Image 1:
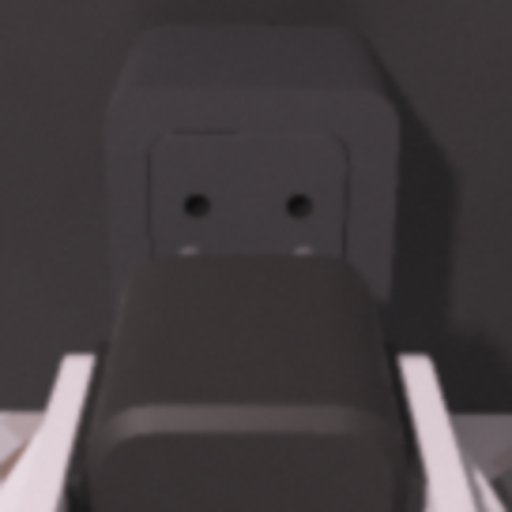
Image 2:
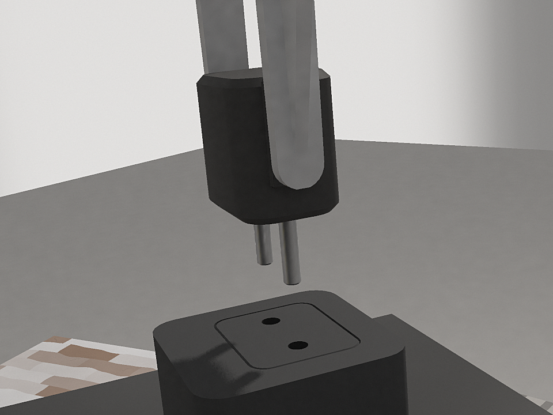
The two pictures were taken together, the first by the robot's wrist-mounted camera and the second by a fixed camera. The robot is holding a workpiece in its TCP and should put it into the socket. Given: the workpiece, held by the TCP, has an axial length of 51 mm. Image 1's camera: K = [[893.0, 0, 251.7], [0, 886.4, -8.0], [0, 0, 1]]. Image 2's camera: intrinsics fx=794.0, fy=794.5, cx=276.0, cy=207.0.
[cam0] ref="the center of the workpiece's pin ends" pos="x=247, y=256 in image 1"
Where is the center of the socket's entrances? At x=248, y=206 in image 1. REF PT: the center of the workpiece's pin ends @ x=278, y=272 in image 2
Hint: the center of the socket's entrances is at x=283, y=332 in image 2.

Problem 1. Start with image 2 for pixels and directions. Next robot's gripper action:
It's lined up and straight, so guide it straight in.
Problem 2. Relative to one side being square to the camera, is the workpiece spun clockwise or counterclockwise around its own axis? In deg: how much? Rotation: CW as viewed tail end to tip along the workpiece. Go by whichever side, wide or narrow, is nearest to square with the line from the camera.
counterclockwise, 20°
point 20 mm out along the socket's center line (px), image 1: x=247, y=268
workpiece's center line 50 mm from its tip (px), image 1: x=246, y=504
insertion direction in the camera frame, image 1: [0.00, -0.28, 0.96]
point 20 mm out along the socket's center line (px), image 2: x=277, y=259
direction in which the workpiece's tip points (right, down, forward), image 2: [0.09, 0.97, 0.24]
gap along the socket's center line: 16 mm
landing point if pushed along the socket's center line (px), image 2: x=283, y=332
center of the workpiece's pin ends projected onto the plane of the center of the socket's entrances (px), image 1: x=248, y=206
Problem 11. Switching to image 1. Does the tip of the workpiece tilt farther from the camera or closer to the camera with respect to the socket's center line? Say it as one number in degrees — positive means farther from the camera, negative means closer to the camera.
0
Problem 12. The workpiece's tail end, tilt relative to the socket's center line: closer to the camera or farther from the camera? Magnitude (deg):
0°
